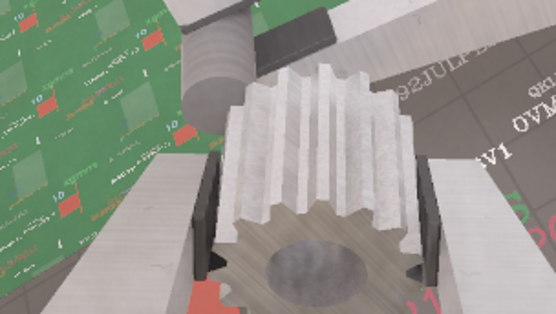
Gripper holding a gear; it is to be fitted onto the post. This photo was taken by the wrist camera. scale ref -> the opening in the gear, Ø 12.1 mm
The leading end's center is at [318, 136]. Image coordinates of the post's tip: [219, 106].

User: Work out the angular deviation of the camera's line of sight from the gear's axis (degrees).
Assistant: 43.3

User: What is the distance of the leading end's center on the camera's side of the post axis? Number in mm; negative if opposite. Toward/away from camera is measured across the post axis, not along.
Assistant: -3.1

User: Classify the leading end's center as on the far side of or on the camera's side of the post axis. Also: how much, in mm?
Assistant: 3.1 mm to the far side

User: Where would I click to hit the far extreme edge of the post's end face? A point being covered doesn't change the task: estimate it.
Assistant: [223, 134]

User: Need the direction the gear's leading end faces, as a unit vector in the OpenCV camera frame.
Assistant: [0.03, -0.61, 0.79]

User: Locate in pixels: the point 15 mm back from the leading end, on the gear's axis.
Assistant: [317, 219]

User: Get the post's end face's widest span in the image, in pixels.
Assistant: 78

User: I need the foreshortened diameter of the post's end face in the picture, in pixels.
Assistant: 58

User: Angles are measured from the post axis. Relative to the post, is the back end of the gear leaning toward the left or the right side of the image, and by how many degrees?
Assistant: Toward the left side, 6.1 degrees

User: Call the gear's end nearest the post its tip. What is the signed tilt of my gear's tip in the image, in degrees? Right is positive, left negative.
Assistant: 6.1°

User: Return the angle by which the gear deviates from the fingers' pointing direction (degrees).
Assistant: 20.6

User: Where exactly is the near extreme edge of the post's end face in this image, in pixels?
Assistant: [216, 76]

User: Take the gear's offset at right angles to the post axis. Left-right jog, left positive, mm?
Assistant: 13.0 mm

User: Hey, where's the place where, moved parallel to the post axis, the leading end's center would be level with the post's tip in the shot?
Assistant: [315, 114]
